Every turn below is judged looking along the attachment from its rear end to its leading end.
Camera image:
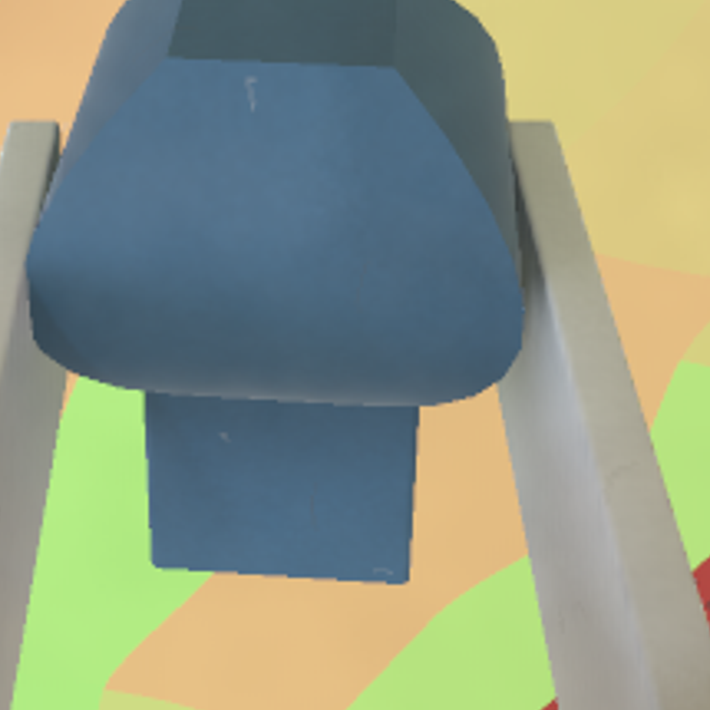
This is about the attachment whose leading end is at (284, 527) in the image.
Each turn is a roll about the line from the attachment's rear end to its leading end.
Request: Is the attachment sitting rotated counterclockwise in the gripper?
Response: no

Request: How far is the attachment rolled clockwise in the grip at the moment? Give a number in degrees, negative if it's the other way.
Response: +5

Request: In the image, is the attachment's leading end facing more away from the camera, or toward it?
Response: away
